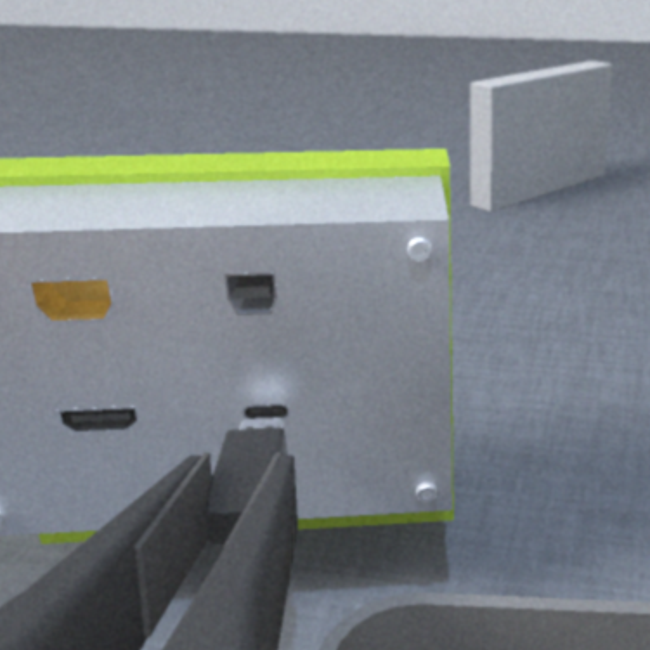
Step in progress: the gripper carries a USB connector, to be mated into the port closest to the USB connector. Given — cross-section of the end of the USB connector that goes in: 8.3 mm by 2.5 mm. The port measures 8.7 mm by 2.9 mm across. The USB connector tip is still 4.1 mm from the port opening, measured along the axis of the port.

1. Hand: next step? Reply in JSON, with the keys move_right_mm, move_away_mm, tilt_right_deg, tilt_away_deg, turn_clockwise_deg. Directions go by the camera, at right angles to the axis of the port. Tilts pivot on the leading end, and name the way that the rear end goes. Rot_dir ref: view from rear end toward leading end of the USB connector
{"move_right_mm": 0.2, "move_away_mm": -0.1, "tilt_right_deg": 0, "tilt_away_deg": 0, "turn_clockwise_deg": 0}

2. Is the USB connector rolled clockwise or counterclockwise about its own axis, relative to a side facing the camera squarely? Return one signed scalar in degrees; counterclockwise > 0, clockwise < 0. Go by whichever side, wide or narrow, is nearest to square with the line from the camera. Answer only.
17

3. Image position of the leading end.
x=262, y=423

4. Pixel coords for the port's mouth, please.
x=266, y=412

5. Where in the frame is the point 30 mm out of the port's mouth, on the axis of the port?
x=242, y=506

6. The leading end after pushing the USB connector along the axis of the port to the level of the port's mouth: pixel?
x=265, y=412

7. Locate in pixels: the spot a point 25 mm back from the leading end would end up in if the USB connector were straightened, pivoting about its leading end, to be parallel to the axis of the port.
x=242, y=503
